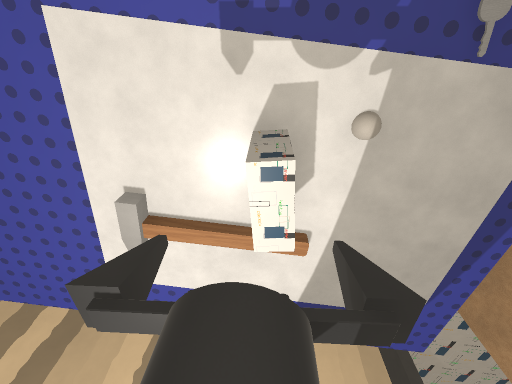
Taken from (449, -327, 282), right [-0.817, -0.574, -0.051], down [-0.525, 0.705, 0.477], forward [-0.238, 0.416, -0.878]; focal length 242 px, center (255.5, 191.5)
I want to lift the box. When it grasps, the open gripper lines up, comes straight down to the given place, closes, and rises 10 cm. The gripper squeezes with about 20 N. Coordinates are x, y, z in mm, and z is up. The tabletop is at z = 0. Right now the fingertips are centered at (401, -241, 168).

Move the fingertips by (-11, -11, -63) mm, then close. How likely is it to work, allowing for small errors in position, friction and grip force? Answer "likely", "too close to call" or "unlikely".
unlikely

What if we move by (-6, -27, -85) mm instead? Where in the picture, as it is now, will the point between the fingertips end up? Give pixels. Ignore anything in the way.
(279, 162)

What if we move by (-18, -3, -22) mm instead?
(274, 231)

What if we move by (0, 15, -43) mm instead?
(242, 217)

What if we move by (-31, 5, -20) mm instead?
(281, 249)
